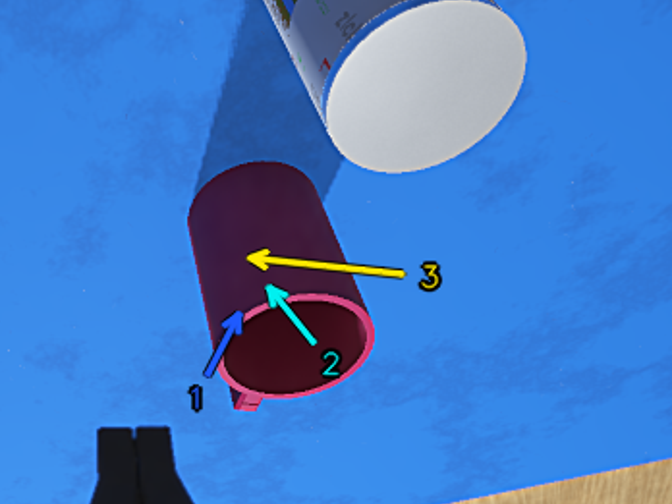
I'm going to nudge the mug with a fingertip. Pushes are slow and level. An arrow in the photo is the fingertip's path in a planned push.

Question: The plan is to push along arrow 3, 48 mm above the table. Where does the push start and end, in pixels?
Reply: From [402, 274] to [250, 257]

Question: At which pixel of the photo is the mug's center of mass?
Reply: [264, 278]

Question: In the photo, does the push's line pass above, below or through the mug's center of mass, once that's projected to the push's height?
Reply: Above it

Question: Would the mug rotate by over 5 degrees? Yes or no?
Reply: Yes
